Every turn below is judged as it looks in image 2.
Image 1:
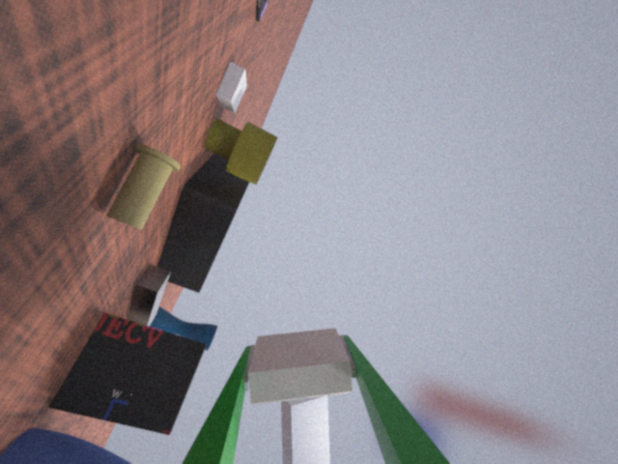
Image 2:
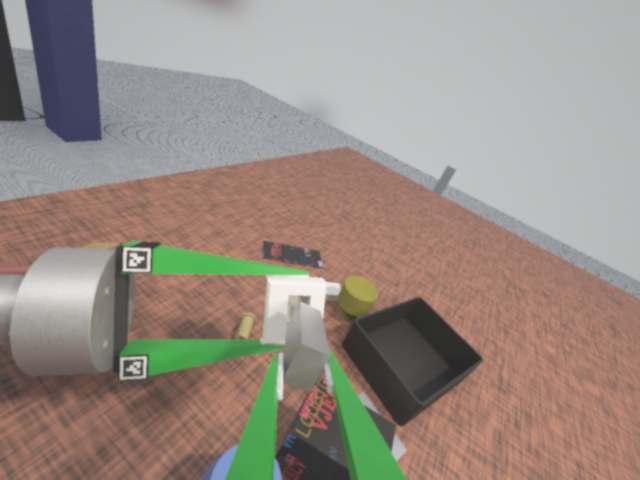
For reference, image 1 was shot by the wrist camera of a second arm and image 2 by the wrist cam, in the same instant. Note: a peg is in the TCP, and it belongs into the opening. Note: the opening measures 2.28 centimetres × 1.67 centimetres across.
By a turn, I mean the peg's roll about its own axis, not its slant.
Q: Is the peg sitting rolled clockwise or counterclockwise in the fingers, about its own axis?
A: Clockwise

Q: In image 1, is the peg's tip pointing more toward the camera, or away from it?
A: Toward

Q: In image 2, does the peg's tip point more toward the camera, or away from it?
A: Away

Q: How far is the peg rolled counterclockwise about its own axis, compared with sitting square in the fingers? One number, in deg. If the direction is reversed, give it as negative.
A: -30.7
